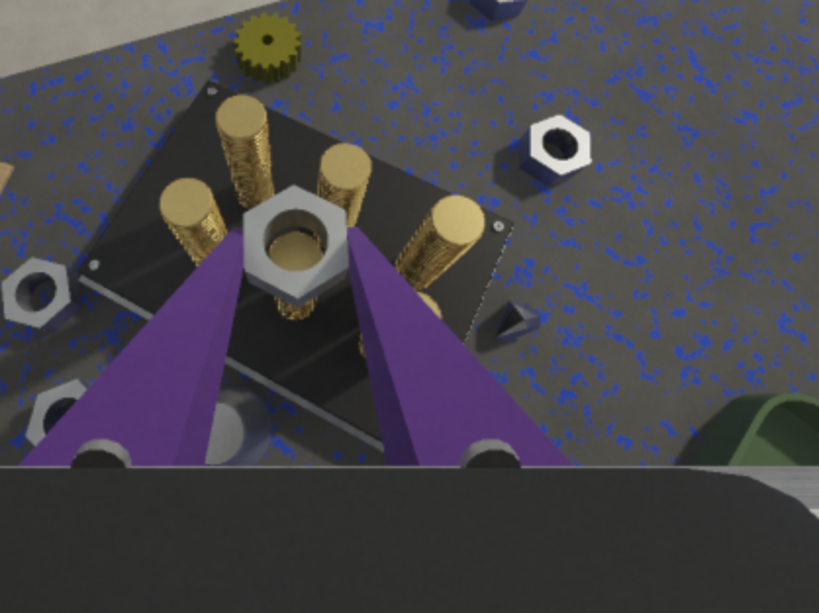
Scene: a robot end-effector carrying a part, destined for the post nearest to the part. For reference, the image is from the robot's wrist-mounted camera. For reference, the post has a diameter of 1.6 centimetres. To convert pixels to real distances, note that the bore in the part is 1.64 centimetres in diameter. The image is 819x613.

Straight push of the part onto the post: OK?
Yes. It's lined up and straight, so guide it straight on.
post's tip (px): (295, 257)
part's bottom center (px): (295, 254)
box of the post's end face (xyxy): [269, 233, 321, 283]
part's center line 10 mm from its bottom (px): (295, 243)
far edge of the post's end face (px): (295, 233)
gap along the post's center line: 3 mm
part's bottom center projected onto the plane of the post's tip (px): (295, 257)
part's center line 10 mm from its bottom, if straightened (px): (295, 243)
